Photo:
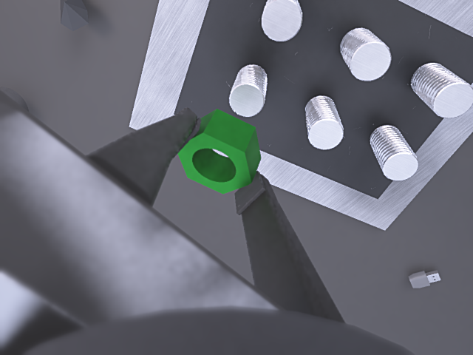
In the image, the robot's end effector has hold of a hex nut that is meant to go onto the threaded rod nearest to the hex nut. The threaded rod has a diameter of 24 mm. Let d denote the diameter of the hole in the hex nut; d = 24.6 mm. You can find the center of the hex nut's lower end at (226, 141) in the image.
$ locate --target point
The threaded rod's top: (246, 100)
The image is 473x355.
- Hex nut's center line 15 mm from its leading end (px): (217, 159)
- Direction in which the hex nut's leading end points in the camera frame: [0.29, -0.71, 0.64]
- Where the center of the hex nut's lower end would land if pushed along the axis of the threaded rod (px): (235, 112)
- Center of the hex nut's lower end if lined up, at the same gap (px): (239, 127)
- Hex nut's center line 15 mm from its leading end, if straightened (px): (222, 153)
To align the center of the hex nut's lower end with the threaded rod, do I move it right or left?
Right
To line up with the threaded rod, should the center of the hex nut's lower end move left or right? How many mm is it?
Right, 5.0 mm
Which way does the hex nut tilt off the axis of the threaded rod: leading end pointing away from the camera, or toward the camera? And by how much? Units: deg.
Toward, 17°
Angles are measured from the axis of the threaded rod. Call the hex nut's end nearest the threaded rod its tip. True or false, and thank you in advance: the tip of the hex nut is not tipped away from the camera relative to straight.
True
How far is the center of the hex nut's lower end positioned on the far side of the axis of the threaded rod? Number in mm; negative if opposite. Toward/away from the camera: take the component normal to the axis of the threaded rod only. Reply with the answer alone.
+10.3
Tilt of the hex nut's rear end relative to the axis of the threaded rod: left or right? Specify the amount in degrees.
Left, 7°
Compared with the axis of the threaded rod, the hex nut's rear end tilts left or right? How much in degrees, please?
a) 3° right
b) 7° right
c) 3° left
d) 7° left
d
